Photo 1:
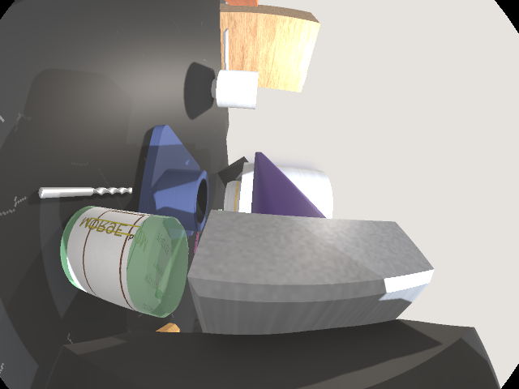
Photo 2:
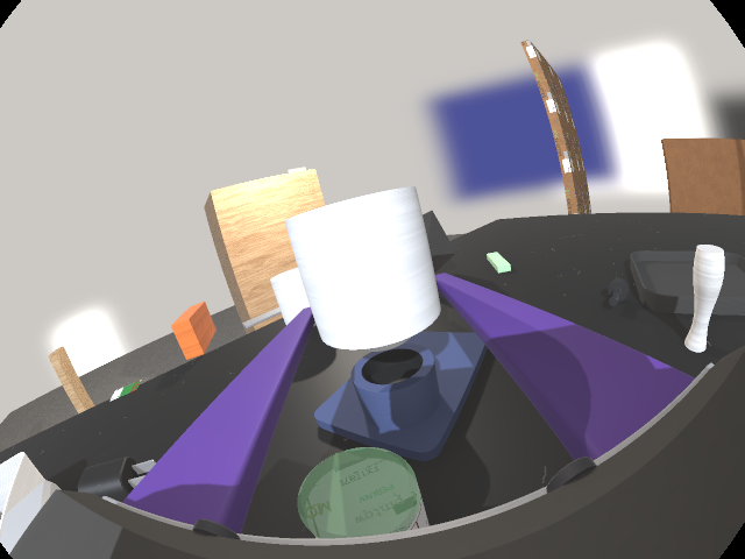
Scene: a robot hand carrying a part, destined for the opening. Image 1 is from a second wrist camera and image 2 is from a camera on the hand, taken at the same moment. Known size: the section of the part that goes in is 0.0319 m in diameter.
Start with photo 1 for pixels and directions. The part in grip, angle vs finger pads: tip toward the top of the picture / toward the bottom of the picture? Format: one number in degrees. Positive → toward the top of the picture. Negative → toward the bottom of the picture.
0
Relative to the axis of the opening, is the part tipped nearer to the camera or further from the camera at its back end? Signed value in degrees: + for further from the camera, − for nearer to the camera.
0
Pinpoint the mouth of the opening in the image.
(202, 201)
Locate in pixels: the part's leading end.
(226, 203)
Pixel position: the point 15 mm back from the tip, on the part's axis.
(247, 204)
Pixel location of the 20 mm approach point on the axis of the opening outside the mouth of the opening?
(230, 203)
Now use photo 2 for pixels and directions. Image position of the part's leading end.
(384, 336)
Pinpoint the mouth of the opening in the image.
(391, 365)
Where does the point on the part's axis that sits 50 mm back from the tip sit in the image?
(358, 234)
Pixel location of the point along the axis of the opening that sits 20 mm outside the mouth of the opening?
(383, 331)
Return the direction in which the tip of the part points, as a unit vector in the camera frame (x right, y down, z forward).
[0.25, 0.94, 0.25]
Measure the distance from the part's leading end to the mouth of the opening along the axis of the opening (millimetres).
17.2 mm
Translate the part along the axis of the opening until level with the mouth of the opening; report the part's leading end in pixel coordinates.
(391, 365)
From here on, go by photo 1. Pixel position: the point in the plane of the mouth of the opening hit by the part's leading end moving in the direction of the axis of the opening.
(202, 201)
